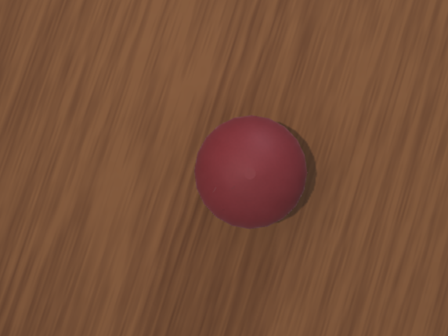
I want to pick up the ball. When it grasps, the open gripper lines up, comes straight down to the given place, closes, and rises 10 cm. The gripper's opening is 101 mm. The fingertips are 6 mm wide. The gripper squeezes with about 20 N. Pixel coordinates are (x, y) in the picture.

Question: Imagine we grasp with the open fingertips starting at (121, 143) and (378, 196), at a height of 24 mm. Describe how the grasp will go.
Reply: It's held firmly, and lifts cleanly.
